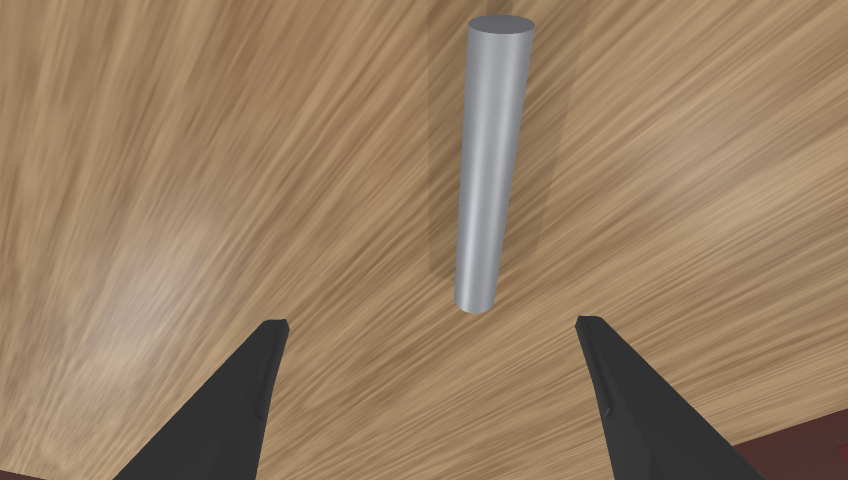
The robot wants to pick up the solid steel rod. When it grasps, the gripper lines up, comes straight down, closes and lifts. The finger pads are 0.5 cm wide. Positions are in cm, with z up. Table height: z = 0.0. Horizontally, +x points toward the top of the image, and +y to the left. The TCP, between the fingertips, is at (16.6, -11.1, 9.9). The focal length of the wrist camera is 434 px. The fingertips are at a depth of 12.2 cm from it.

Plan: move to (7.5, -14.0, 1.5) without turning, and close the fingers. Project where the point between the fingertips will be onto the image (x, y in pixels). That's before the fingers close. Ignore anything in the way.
(479, 302)

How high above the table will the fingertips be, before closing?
1.5 cm

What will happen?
It slips out of the fingers as they lift.
